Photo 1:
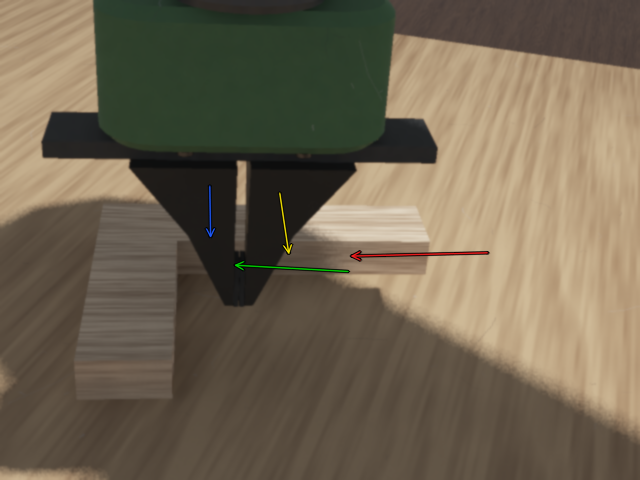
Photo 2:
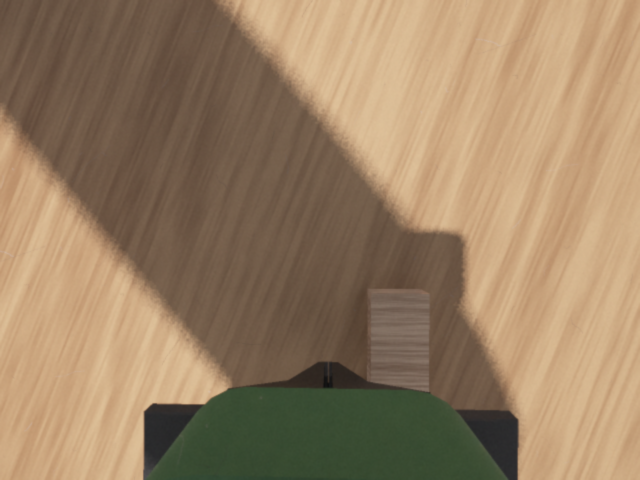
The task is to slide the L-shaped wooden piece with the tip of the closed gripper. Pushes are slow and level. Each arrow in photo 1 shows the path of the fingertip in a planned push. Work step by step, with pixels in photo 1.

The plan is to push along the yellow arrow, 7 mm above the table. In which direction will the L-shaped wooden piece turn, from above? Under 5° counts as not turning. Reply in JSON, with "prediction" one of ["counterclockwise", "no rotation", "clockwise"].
Center of mass: [218, 264]
Path: [279, 192] to [288, 252]
Looking along the push, its line passes 26 mm left of the center of mass.
Pushing on the left turns it clockwise.
Answer: {"prediction": "clockwise"}
